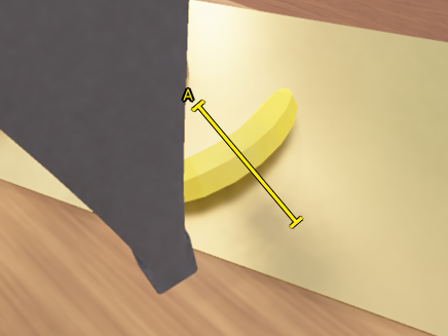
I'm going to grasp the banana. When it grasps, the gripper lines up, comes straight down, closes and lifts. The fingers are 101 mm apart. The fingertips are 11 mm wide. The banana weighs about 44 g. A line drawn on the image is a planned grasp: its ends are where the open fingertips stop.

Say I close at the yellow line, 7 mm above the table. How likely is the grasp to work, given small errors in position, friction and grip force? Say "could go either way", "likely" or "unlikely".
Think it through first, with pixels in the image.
Open fingertips: (198, 105) and (296, 222)
Way in: clear.
The fingers overlap it by 16 mm from their tips.
Width at the pads: 28 mm
Once gripped, the pads press on it about 10° from head-on.
Weight: about 44 g
Center of mass: (238, 146), 5 mm horizontally from the middle of where it's gripped
The pads can hold that.
Answer: likely
